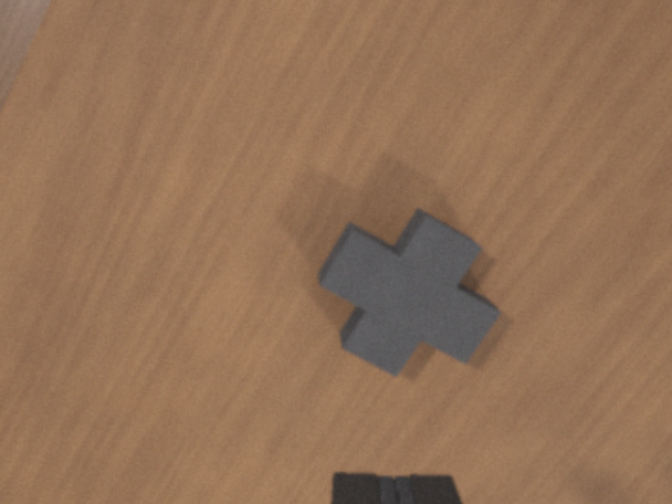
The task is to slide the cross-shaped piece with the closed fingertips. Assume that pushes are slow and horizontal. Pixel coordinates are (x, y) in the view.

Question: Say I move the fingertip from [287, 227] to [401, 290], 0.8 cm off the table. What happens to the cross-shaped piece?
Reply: It slides along with almost no turn.
